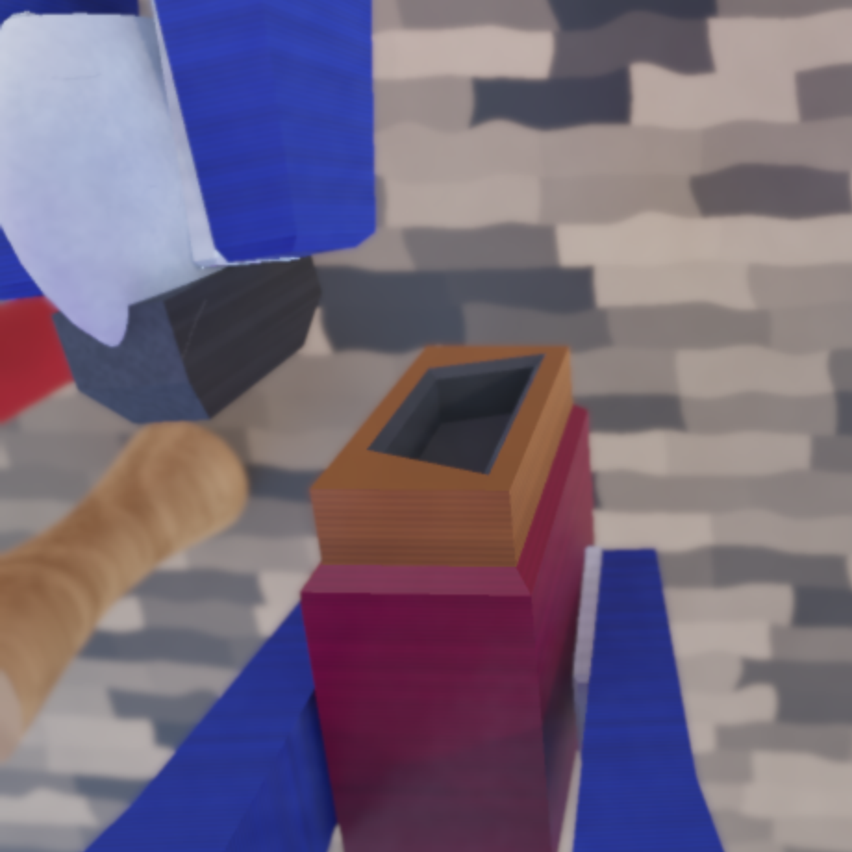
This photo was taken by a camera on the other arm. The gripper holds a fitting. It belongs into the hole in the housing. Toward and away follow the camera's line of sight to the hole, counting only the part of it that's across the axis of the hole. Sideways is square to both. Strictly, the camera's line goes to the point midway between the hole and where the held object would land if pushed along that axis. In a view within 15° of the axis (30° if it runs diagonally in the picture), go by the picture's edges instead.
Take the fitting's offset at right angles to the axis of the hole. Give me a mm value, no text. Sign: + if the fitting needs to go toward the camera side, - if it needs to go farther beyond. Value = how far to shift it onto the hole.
-9

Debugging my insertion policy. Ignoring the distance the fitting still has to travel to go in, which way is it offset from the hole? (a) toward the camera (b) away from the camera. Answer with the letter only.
a

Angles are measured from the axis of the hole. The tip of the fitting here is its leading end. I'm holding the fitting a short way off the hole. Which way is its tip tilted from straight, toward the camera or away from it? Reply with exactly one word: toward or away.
toward

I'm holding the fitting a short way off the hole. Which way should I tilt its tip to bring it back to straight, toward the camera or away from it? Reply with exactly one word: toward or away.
away

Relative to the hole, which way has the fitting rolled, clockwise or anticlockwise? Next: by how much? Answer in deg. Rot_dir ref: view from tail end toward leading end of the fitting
Anticlockwise, 3.8°

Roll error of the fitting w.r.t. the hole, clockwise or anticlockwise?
Anticlockwise

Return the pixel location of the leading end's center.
(219, 387)

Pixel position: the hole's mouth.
(460, 405)

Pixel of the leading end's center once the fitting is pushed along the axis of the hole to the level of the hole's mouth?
(240, 497)
